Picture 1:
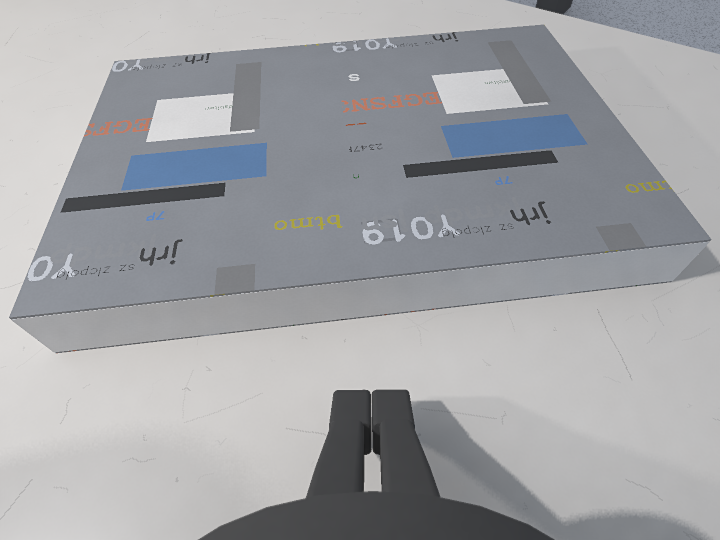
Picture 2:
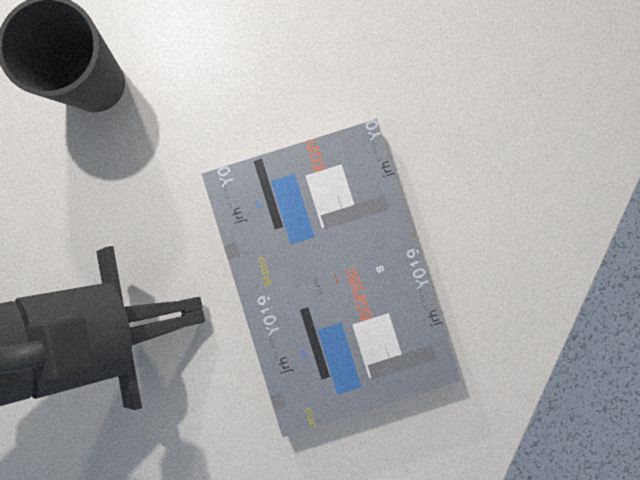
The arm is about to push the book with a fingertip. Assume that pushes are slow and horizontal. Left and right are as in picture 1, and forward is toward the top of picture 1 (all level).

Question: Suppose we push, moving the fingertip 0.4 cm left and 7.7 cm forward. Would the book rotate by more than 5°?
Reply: No.

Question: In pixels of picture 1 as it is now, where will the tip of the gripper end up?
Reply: (357, 204)

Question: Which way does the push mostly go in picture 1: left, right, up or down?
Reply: up

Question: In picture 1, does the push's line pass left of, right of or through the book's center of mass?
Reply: Through it

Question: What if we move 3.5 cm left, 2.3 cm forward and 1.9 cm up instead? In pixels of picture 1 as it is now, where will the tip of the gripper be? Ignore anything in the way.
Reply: (241, 299)

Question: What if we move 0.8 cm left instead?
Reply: (343, 404)

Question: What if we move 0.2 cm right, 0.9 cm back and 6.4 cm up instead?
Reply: (385, 313)

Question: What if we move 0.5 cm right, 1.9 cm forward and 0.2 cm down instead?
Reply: (387, 344)
